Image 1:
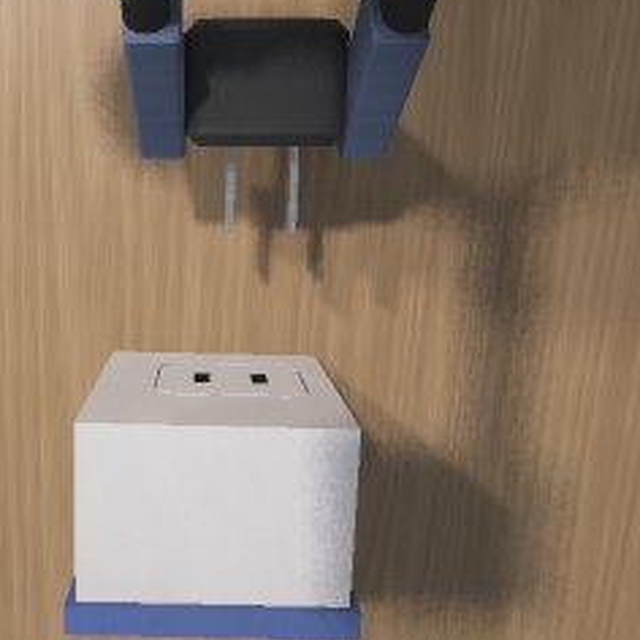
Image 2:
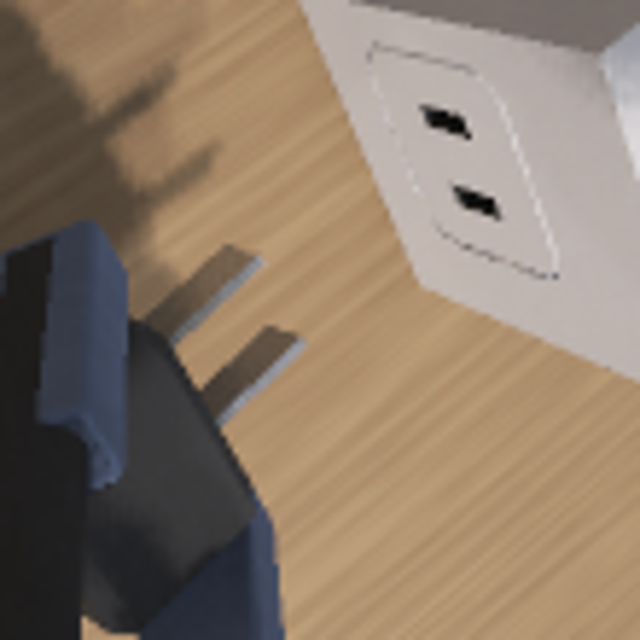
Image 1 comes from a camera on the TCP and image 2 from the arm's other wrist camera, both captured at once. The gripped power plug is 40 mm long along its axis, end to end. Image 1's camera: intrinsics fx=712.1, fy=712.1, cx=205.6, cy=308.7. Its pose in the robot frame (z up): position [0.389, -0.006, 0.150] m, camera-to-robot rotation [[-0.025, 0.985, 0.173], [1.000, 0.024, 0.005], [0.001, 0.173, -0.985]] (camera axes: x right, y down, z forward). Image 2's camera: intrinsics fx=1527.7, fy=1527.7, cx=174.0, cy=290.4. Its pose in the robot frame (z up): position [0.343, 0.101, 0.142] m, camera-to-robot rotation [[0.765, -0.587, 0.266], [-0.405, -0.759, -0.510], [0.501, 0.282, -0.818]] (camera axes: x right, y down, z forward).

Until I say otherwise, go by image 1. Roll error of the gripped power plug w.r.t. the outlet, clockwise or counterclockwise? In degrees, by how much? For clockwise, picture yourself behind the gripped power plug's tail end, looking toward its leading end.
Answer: 0 degrees
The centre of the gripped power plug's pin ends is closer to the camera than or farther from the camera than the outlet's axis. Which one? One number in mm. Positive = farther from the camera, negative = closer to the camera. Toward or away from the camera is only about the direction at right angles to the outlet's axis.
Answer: -3.6
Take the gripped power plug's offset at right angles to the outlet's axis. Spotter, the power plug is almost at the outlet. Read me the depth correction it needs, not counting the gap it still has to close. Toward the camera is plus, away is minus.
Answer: -3.6 mm
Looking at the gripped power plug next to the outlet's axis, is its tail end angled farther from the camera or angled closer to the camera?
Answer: closer
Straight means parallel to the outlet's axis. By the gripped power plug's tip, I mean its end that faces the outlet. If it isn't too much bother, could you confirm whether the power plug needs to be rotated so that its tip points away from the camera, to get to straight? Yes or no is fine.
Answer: No
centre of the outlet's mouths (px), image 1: (230, 378)
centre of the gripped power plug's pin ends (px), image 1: (259, 231)
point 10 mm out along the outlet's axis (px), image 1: (231, 334)
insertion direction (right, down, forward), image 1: [-0.02, 0.98, 0.17]
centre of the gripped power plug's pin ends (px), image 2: (268, 293)
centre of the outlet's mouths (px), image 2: (460, 162)
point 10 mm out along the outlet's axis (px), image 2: (403, 207)
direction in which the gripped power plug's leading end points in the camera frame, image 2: [0.70, -0.63, 0.33]
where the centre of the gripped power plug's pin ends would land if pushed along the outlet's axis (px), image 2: (469, 136)
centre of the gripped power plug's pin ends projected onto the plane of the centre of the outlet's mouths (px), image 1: (254, 383)
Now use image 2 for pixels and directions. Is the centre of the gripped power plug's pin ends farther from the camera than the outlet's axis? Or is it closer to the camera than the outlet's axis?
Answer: closer
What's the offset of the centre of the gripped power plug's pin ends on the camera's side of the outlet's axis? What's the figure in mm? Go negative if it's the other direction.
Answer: 6.1
